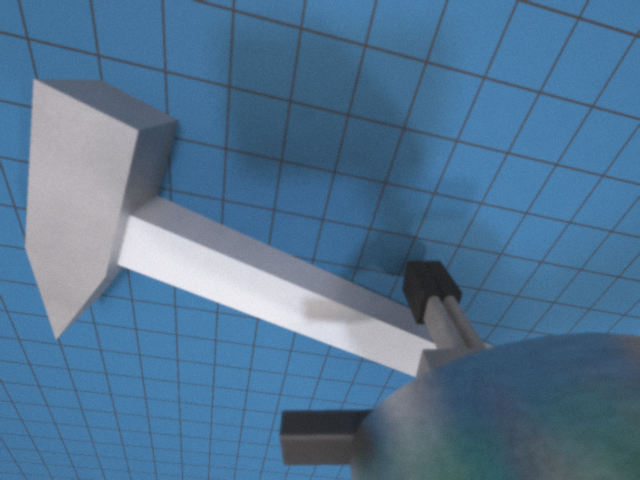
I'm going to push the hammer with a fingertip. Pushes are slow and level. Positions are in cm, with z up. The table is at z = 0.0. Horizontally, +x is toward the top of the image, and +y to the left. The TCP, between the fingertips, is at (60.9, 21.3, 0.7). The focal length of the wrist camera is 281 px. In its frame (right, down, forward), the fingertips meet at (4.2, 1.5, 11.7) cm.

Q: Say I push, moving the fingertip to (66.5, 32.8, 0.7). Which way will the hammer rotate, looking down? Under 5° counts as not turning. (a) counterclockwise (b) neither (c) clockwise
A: a
